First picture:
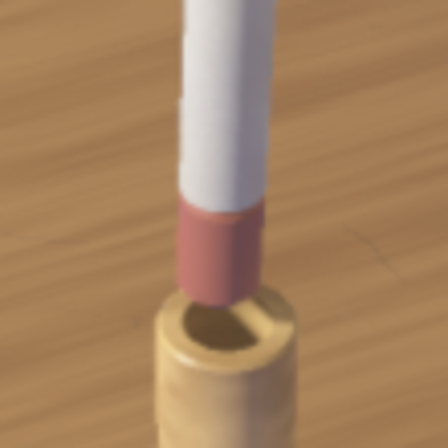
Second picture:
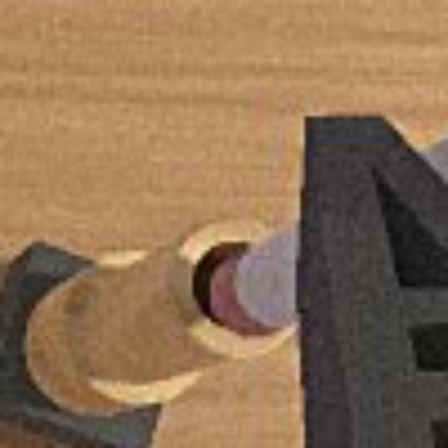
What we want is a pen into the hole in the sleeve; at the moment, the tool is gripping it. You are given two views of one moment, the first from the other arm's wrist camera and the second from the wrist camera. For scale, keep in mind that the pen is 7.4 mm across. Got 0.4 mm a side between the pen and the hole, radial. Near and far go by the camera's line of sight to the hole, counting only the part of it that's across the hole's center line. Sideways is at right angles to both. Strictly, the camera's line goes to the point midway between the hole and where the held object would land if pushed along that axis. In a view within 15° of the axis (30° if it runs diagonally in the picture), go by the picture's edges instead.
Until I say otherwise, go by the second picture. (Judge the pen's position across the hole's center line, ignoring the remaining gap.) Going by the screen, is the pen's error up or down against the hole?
The error is down on the screen.
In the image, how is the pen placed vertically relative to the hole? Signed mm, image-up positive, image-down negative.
-1.3 mm
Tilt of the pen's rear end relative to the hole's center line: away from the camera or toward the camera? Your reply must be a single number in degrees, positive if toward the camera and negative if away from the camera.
2
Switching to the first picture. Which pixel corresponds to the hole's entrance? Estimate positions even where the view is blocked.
(227,321)
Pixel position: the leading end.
(218,287)
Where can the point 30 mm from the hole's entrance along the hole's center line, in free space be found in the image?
(228,47)
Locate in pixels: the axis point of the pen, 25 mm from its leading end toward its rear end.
(228,56)
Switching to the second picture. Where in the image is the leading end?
(248,297)
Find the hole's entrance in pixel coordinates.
(236,286)
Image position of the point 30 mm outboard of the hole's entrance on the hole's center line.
(335,245)
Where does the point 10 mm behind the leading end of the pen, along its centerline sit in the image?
(275,285)
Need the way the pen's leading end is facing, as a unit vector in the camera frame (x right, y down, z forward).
[0.00, 0.28, 0.96]
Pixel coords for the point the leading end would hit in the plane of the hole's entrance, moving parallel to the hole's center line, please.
(240,300)
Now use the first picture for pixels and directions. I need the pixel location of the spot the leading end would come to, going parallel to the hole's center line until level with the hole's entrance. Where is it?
(218,313)
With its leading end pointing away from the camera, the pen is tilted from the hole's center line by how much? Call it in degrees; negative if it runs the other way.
-1
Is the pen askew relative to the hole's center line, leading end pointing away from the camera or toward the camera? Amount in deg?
Toward, 1°
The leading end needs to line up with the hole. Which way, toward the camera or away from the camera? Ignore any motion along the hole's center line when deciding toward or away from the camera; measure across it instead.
Toward
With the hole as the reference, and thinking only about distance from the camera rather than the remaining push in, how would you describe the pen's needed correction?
Closer to the camera
